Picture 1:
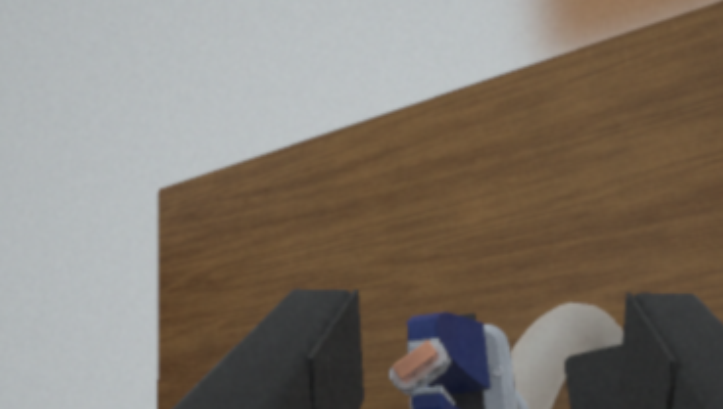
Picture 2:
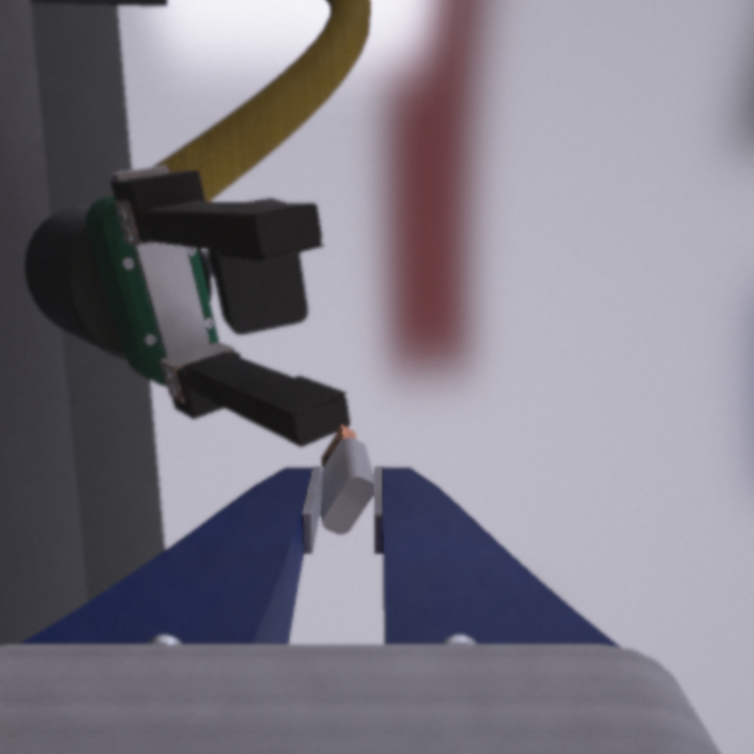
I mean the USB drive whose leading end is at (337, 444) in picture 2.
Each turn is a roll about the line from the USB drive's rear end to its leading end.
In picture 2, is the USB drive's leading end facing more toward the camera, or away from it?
away
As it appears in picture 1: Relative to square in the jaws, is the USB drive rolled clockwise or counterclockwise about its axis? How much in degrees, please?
counterclockwise, 32°
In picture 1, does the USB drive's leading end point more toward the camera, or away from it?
toward
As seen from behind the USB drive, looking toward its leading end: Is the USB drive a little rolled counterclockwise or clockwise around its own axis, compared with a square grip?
clockwise
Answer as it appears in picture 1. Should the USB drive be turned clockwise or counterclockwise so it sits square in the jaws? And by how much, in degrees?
clockwise, 32°
